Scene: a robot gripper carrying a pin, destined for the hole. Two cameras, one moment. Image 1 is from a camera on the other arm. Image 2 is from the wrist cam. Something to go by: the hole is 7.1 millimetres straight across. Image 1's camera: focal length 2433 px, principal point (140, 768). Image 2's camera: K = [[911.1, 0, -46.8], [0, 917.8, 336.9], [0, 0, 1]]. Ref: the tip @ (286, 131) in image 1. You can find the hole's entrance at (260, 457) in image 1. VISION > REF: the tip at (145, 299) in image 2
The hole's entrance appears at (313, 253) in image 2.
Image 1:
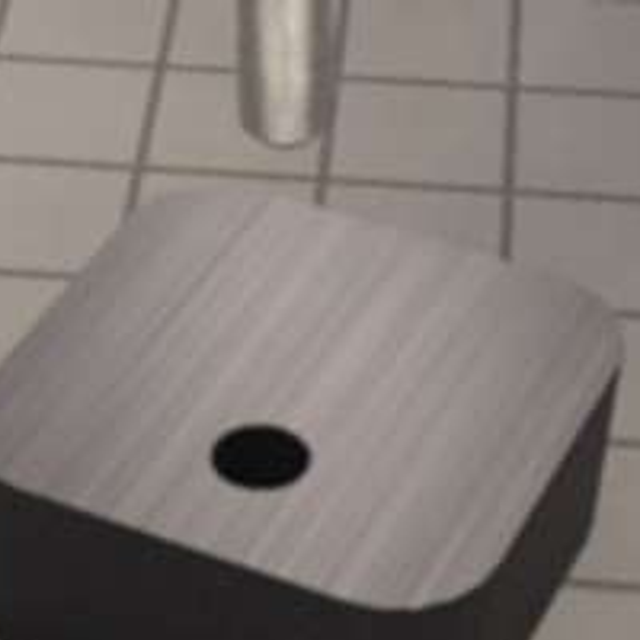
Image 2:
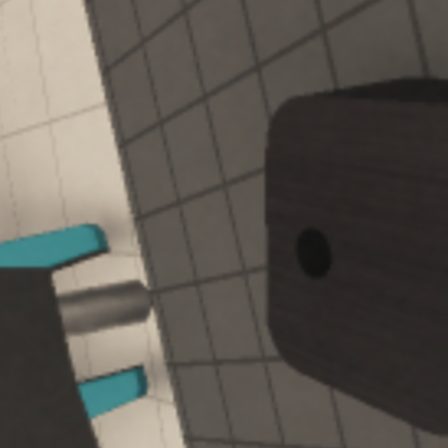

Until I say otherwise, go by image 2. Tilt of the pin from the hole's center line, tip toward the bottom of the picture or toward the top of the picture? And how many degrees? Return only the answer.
2.5° down
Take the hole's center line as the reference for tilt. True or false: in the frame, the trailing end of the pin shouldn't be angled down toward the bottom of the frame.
False
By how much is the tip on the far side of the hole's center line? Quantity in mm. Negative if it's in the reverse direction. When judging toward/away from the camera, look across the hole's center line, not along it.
0.4
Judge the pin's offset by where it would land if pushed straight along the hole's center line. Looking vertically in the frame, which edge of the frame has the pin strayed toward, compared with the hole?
The bottom edge
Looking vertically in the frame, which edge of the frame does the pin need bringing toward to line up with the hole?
The top edge
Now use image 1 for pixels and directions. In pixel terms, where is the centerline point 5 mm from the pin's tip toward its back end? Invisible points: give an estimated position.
(285, 58)
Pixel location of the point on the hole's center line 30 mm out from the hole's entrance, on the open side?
(273, 76)
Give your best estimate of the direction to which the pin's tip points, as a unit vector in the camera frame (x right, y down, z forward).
[0.05, 0.67, 0.74]
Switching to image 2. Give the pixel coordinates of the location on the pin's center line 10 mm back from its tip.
(76, 312)
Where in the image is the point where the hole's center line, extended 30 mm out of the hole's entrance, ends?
(122, 298)
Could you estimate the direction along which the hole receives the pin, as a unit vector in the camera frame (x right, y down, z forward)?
[0.93, -0.22, 0.28]
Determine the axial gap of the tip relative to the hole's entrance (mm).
26.5
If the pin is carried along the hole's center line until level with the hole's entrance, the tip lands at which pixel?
(313, 260)
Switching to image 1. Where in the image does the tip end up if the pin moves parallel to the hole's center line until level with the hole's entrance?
(272, 461)
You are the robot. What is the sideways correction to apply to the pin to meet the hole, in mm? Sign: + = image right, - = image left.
-0.9 mm
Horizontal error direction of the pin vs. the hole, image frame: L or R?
R
